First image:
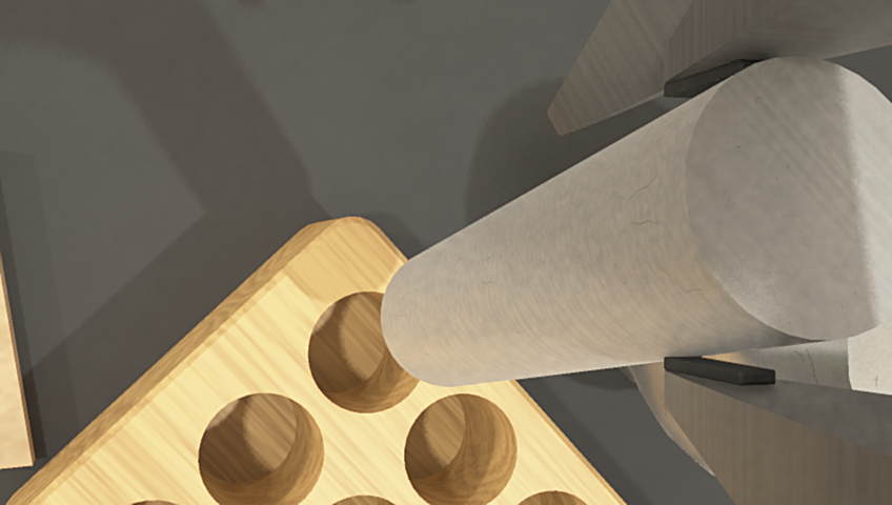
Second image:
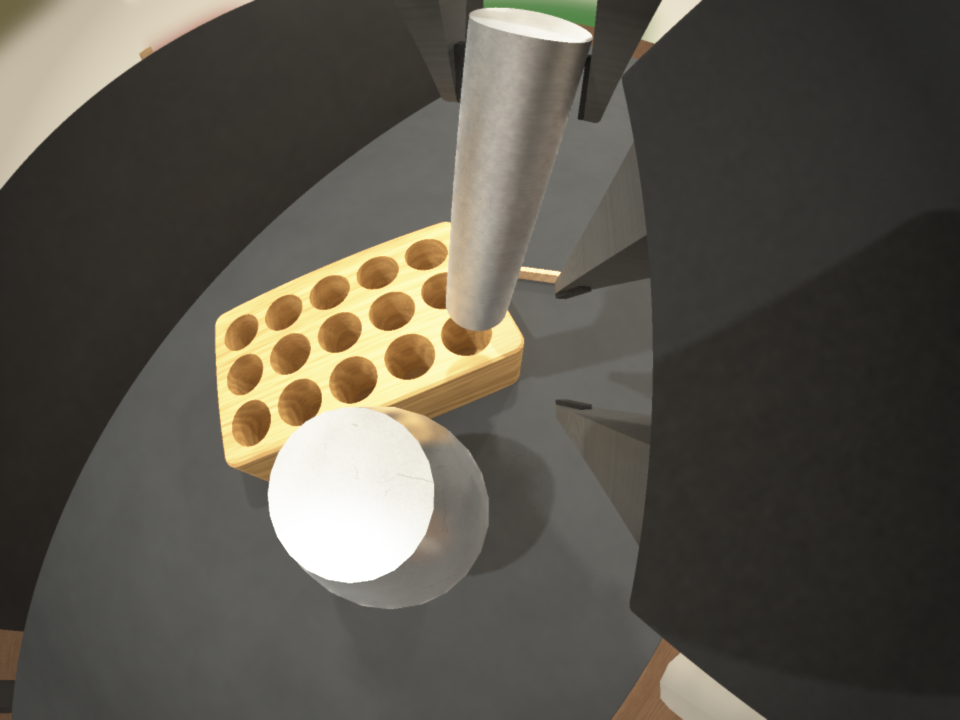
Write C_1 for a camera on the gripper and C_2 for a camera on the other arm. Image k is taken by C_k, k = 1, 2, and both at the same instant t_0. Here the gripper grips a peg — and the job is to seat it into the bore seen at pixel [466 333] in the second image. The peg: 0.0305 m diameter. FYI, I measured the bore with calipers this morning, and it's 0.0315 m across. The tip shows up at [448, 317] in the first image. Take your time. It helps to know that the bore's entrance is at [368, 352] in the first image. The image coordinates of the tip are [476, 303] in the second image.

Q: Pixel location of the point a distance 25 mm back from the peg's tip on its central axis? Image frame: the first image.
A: [485, 305]
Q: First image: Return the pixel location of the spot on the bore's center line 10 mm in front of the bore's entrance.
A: [377, 355]
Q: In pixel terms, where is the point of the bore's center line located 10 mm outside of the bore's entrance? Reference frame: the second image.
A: [465, 324]
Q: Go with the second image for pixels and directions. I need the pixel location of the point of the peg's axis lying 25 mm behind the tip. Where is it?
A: [482, 272]
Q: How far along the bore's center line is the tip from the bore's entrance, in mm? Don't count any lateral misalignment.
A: 45 mm
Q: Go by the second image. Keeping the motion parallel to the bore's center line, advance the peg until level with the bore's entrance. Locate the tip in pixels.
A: [479, 348]
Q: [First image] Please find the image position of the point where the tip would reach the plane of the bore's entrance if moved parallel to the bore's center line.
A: [397, 308]
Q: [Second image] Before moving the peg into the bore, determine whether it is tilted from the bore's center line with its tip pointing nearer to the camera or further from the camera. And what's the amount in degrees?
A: 4 deg further
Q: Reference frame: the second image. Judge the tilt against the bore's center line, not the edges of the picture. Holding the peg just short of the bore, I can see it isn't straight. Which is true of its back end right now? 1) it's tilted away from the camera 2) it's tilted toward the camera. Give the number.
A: 2
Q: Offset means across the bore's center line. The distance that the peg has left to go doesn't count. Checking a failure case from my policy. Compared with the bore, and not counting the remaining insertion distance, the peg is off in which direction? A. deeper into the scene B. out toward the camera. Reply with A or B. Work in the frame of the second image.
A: B
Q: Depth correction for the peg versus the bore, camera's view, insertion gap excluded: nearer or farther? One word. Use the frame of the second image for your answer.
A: farther
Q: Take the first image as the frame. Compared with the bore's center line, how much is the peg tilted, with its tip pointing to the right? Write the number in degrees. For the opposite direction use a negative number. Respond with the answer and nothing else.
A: 0
